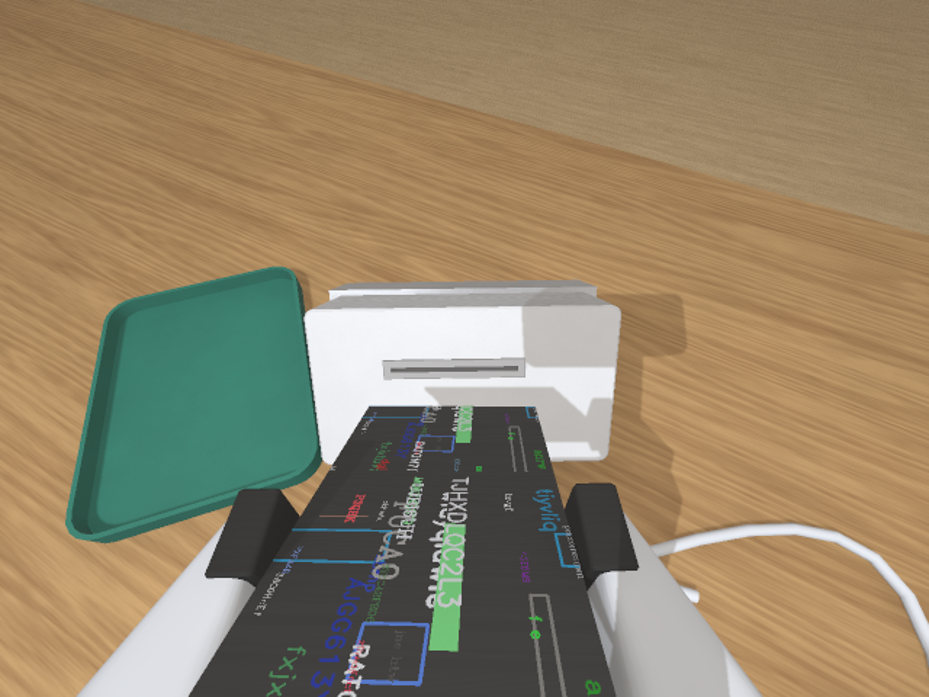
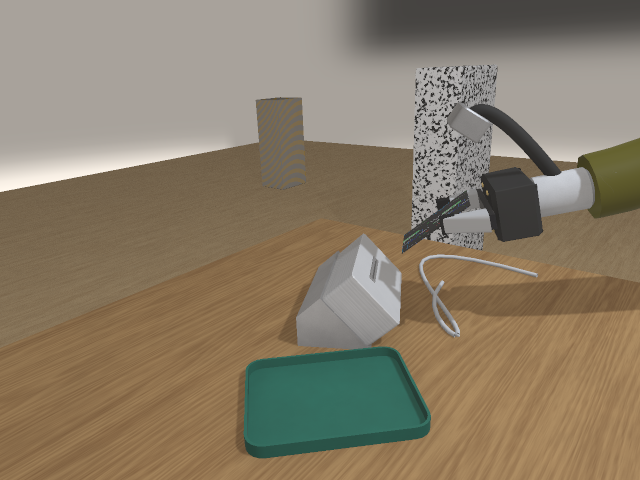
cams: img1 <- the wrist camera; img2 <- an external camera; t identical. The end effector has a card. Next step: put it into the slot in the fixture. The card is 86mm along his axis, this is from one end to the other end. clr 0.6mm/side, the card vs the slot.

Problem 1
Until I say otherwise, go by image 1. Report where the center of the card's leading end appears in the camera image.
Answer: (451, 407)
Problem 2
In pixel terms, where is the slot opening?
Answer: (454, 369)
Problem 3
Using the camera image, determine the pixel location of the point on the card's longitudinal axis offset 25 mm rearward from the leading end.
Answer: (444, 448)
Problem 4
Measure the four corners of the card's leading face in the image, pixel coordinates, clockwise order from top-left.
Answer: (373, 405), (531, 406), (530, 408), (373, 408)
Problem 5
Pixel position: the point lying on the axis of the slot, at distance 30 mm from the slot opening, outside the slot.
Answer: (452, 395)
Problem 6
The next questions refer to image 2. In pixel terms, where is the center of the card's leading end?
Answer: (403, 244)
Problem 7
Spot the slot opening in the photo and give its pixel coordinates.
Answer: (374, 268)
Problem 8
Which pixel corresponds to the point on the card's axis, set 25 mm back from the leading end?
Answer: (421, 231)
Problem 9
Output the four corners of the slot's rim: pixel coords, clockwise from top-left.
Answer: (375, 258), (376, 260), (373, 279), (372, 277)
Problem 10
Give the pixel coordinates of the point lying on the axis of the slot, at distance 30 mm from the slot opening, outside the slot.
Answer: (394, 252)
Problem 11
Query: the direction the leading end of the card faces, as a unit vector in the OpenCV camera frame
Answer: [-0.72, 0.57, 0.39]
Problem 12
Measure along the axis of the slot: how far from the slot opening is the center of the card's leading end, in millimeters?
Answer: 43.8 mm
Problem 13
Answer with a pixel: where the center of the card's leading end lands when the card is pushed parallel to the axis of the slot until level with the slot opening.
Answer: (373, 267)
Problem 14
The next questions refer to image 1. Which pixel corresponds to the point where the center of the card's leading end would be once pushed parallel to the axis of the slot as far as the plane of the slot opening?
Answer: (454, 365)
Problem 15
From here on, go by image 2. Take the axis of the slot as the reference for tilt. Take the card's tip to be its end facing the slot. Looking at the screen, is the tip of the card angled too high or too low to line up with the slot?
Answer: Too high
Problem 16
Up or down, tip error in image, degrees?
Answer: Up 3°
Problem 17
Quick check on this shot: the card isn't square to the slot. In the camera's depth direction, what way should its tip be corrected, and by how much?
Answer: Toward the camera, 2°
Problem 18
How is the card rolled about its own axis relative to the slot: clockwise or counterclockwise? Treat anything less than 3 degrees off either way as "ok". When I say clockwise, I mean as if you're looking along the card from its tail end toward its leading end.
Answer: ok
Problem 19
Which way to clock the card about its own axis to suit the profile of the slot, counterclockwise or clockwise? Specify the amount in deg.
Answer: 0 degrees
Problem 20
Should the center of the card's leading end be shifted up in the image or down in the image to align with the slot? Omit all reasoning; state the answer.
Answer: Down
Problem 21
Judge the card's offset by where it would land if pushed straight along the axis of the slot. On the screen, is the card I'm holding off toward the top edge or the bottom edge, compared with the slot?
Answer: top
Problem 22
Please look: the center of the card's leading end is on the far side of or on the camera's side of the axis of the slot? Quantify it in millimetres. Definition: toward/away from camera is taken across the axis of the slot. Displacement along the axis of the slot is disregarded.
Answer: 0.2 mm to the camera's side
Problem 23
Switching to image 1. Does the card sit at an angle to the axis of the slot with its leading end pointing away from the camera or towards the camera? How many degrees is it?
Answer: 2 degrees towards
